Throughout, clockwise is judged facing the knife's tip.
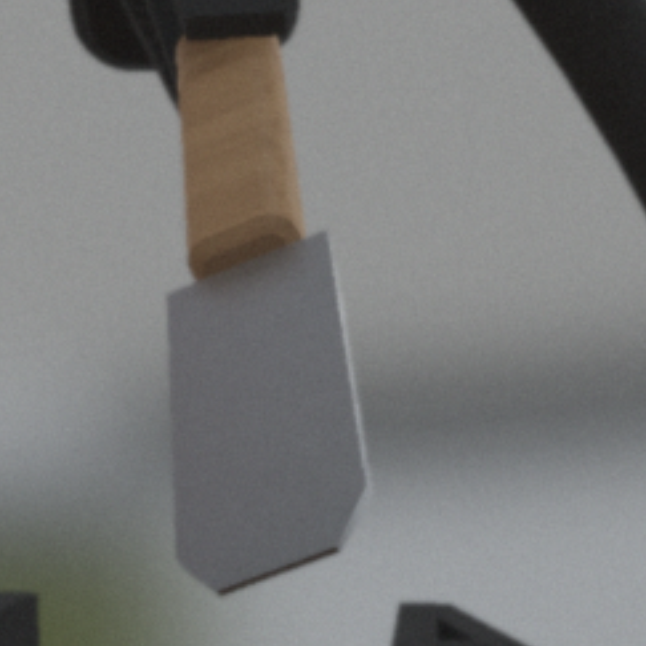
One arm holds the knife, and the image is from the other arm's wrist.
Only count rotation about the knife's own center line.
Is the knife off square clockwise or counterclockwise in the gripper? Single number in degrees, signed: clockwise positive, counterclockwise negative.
-22.2
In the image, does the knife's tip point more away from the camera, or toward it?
toward
